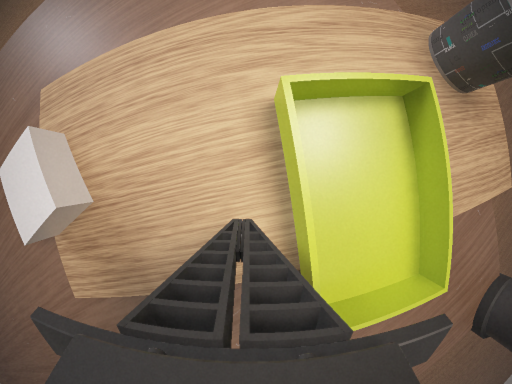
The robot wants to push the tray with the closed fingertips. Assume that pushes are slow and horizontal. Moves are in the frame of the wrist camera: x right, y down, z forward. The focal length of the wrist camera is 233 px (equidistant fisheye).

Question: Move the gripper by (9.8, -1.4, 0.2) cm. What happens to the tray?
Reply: It slides along with almost no turn.

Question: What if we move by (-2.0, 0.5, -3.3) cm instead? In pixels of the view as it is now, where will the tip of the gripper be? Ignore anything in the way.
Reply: (194, 243)

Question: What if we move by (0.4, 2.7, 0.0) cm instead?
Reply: (249, 267)
